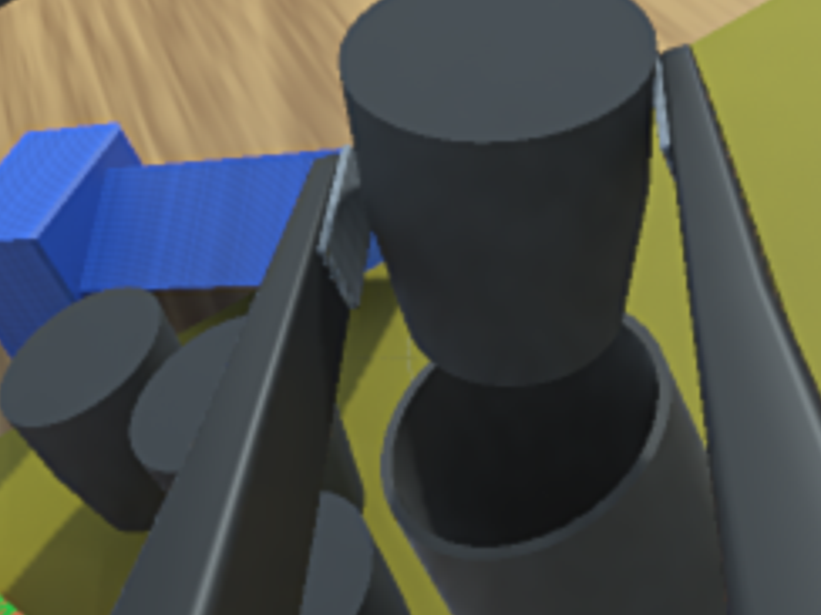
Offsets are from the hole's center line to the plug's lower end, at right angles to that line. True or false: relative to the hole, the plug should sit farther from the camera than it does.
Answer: False
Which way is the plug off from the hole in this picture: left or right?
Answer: right
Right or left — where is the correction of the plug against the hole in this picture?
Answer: Left
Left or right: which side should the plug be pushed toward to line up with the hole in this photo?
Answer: left
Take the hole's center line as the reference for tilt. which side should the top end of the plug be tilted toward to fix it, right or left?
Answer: left
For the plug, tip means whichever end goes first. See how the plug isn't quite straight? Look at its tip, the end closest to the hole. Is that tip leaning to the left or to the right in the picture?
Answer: Left
